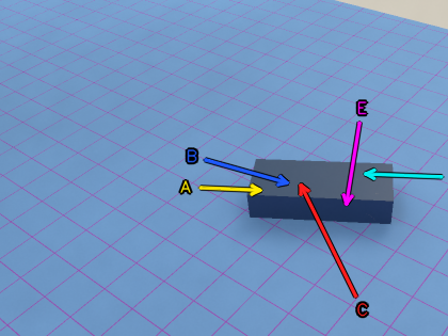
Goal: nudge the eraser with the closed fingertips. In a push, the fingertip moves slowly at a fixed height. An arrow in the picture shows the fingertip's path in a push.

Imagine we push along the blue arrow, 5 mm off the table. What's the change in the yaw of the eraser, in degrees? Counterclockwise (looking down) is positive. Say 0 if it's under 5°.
0
